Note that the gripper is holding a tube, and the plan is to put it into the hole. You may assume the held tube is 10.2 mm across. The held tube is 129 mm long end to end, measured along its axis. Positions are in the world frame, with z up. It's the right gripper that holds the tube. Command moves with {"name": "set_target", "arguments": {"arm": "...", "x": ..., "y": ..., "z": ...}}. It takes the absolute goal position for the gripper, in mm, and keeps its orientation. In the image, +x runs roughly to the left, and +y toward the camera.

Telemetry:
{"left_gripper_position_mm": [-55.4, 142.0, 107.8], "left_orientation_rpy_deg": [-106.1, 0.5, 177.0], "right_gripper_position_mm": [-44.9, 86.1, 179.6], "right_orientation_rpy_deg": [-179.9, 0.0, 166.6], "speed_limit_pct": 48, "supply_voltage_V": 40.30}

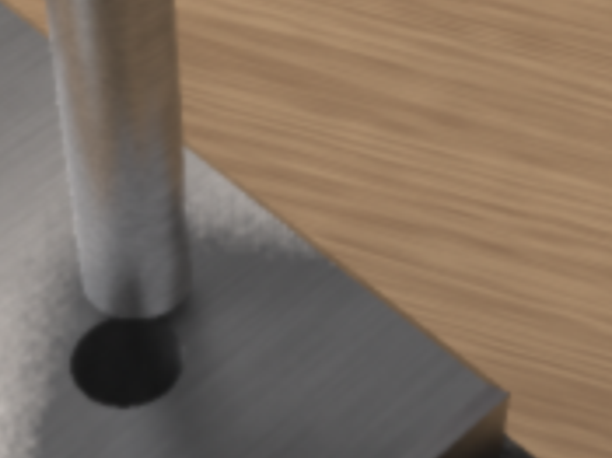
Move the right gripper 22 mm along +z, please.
{"name": "set_target", "arguments": {"arm": "right", "x": -44.9, "y": 86.1, "z": 201.6}}
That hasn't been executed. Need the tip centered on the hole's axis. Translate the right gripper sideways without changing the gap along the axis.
{"name": "set_target", "arguments": {"arm": "right", "x": -44.0, "y": 94.9, "z": 179.6}}
